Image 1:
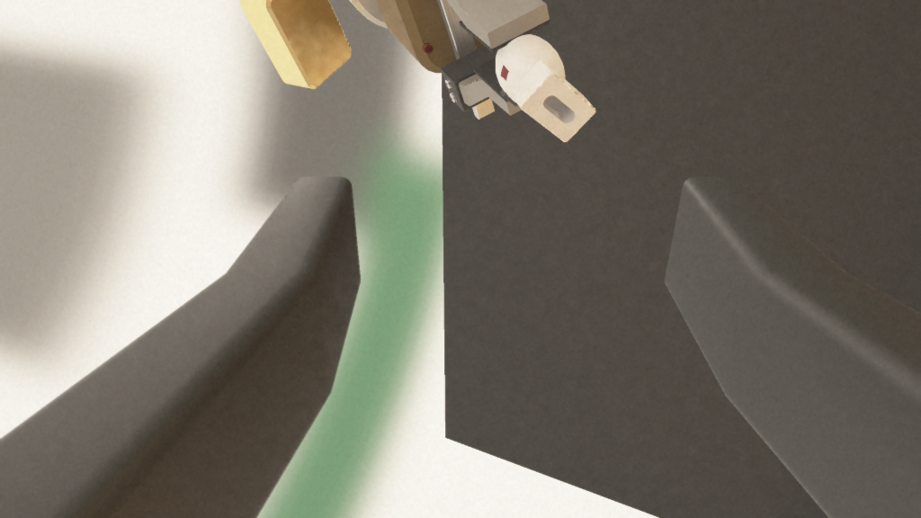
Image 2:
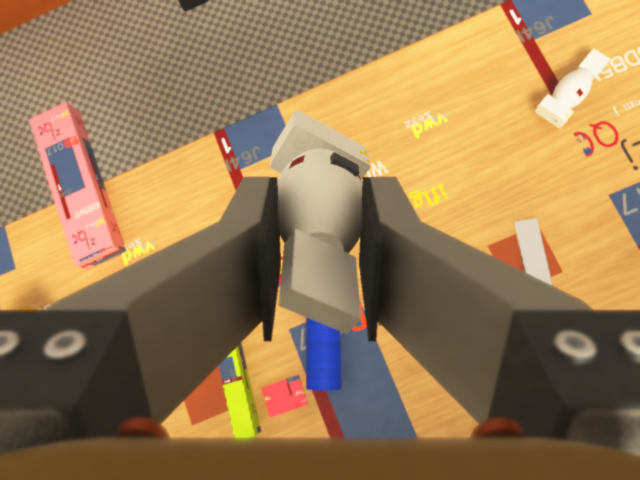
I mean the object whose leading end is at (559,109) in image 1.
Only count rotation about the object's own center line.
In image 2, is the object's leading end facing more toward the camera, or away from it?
Away
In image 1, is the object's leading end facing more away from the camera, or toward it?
Toward
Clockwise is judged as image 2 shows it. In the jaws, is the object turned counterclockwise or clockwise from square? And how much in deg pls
31° clockwise
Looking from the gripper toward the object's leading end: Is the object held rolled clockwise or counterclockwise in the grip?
Clockwise
